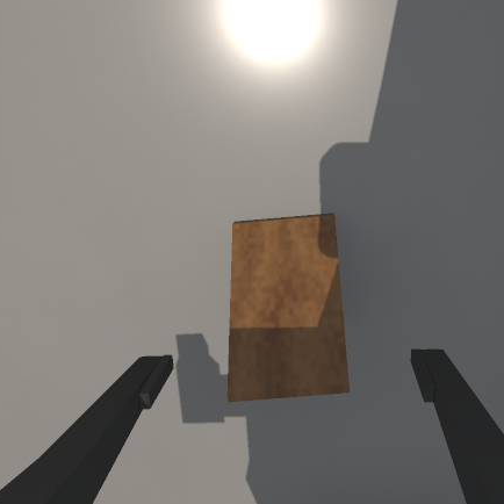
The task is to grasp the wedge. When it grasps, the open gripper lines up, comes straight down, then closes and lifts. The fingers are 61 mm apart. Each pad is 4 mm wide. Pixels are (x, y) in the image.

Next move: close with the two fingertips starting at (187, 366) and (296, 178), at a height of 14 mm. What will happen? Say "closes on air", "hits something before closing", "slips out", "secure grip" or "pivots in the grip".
slips out
